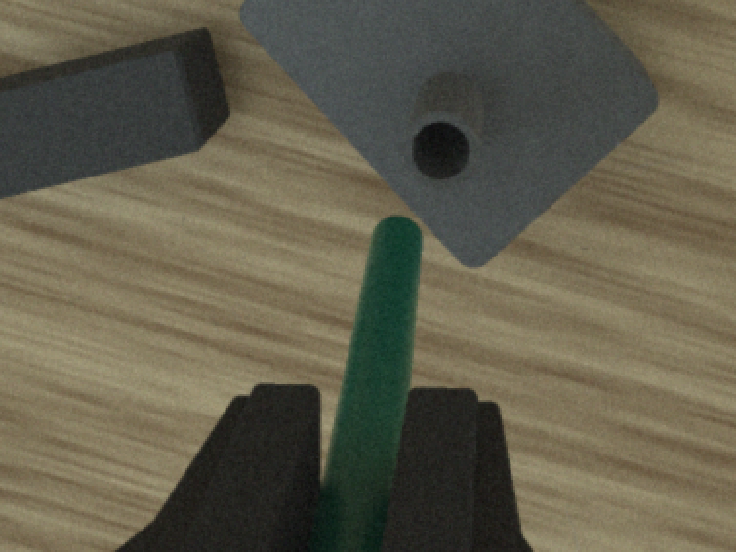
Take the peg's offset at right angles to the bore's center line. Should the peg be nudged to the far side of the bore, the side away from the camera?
No
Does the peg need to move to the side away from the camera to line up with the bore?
No
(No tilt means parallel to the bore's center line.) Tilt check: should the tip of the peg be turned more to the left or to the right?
right
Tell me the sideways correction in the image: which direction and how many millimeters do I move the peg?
Right, 3.6 mm
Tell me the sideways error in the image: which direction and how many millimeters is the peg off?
Left, 3.6 mm
